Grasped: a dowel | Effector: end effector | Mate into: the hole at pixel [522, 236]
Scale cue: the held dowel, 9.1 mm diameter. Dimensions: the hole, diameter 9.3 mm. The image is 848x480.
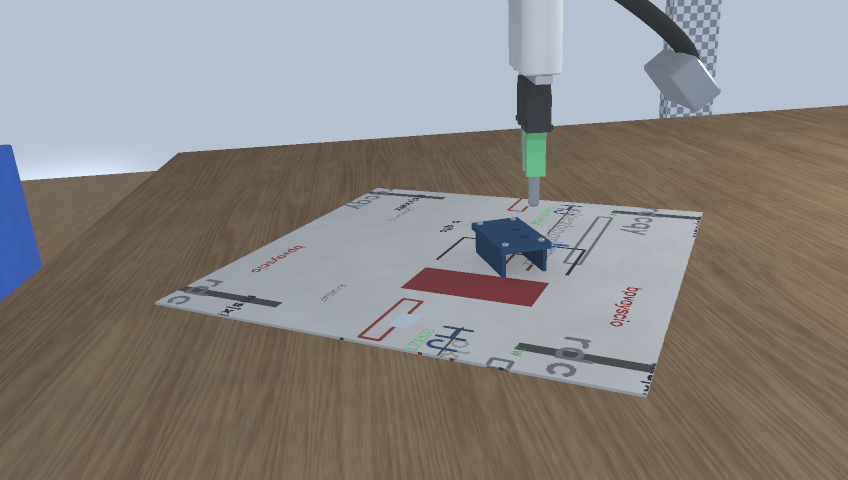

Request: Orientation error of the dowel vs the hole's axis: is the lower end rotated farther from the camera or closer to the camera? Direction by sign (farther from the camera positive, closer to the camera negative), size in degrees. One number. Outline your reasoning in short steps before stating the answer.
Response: If it were straight, the dowel would be seen about 74° from end-on
It's seen about 75° from end-on
Its upper end leans 75 - 74 = 1° farther from the camera, so its lower end points closer to the camera
So: -1
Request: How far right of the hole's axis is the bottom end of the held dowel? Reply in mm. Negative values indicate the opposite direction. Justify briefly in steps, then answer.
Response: Lower end at (533, 205), hole at (522, 236)
Gap along the axis ≈ 2.4 mm
Pushed straight in, it lands at (533, 208)
Its miss has a component of 10.8 px right
Scale that way ≈ 1.28 px/mm
Offset = 10.8 / 1.28 = 8.4 mm
So: +8.4
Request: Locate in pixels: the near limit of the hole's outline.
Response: (522, 238)
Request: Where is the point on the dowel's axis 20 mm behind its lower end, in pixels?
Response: (534, 182)
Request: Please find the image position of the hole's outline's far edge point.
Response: (522, 234)
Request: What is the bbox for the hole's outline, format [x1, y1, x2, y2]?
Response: [516, 234, 529, 238]
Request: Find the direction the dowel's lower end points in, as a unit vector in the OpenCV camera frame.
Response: [0.03, 0.95, 0.30]
